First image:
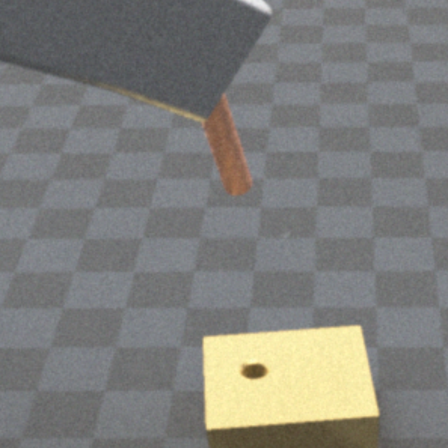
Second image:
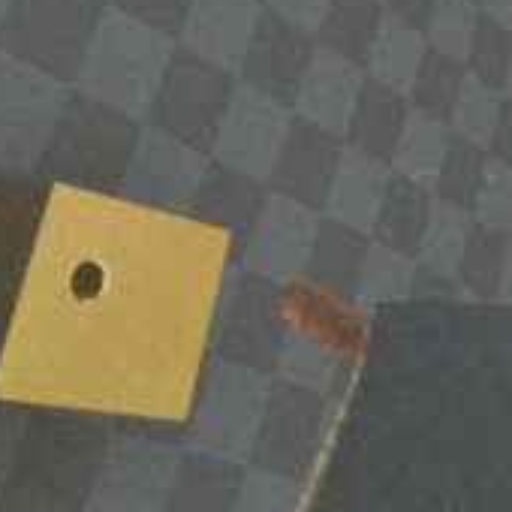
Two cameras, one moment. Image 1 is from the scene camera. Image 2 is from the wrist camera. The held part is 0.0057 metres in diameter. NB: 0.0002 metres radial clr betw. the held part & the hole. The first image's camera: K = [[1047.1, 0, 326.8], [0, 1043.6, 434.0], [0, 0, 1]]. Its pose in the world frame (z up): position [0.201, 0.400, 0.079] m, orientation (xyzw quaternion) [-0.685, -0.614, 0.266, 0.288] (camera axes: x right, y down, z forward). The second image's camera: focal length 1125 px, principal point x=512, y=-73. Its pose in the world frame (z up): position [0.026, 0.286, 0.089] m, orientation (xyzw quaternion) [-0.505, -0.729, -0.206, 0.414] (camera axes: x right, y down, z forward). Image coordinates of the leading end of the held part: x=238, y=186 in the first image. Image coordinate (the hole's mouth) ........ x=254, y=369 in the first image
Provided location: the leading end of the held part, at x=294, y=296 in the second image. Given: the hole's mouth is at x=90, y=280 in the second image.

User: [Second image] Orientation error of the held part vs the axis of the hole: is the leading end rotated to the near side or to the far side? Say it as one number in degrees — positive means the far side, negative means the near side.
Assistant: 12

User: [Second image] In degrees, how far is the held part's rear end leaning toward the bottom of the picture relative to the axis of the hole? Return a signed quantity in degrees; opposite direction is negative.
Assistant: 16

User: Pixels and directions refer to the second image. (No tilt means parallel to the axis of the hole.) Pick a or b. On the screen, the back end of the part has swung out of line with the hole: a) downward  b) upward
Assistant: a
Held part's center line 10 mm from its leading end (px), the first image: x=227, y=151
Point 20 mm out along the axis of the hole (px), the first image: x=249, y=299
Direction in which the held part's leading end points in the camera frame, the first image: [0.15, 0.47, 0.87]
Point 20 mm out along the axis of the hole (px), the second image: x=168, y=288
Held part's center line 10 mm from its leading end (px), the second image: x=330, y=322
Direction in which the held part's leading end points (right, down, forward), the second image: [-0.63, -0.08, 0.78]
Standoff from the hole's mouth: 47.3 mm
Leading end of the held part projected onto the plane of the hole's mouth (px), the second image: x=90, y=276
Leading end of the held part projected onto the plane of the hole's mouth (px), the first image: x=253, y=367
